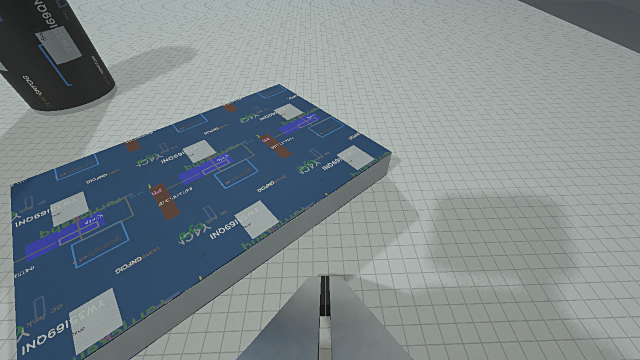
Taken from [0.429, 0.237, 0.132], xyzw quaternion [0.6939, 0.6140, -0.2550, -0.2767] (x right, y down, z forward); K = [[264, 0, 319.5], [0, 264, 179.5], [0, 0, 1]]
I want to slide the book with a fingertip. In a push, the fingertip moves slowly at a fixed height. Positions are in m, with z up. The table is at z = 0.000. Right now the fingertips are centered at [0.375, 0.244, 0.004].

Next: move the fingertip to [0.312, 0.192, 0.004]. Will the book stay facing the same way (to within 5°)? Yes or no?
Yes

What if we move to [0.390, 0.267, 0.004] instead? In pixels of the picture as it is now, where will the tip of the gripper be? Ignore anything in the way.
[380, 308]

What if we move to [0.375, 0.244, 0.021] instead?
[325, 265]
